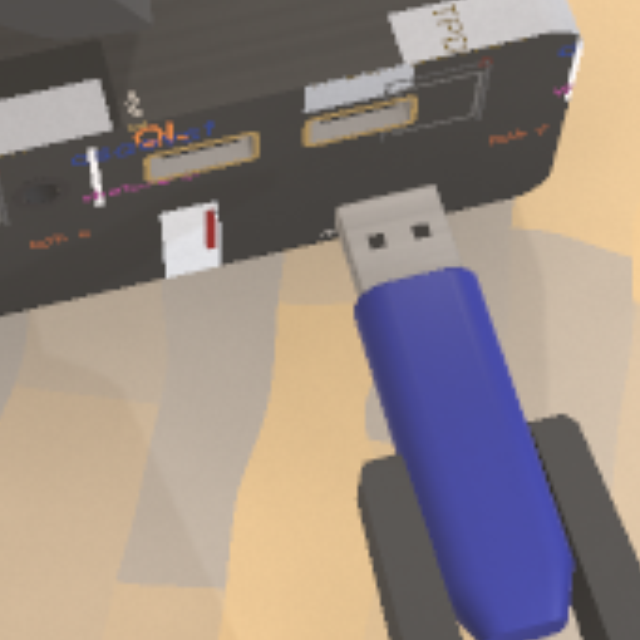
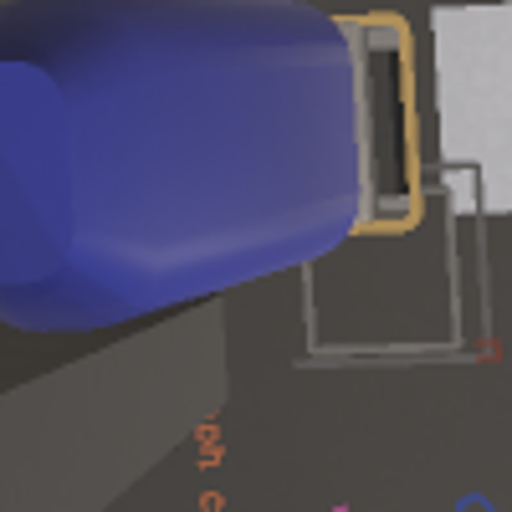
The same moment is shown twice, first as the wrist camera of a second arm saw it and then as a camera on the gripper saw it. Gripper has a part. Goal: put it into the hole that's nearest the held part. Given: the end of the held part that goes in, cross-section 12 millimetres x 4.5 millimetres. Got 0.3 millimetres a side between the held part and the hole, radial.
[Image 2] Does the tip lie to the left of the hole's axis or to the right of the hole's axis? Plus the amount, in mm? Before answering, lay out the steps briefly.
Tip at [330, 123], hole at [366, 124]
Gap along the axis ≈ 11.9 mm
Pushed straight in, it lands at [378, 115]
Its miss has a component of 11.5 px to the right
Scale that way ≈ 15.09 px/mm
Offset = 11.5 / 15.09 = 0.8 mm
=> 0.8 mm right
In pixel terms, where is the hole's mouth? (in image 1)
[360, 121]
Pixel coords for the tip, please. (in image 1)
[384, 203]
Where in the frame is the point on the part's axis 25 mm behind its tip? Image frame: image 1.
[446, 393]
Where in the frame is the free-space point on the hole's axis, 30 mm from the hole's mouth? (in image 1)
[432, 340]
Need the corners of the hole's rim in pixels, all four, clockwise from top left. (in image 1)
[310, 121], [412, 98], [409, 121], [309, 143]
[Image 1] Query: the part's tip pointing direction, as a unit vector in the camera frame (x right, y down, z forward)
[-0.24, -0.88, 0.42]
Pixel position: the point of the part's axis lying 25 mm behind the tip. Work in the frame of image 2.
[207, 141]
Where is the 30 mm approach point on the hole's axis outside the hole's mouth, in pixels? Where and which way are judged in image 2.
[232, 146]
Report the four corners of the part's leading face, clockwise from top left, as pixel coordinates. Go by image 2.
[288, 26], [360, 21], [373, 220], [301, 224]
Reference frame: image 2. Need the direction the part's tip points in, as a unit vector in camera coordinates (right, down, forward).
[0.27, 0.00, 0.96]
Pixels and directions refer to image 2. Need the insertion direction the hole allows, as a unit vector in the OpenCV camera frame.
[0.27, 0.00, 0.96]
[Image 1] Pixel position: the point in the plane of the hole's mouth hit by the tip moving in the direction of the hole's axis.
[356, 118]
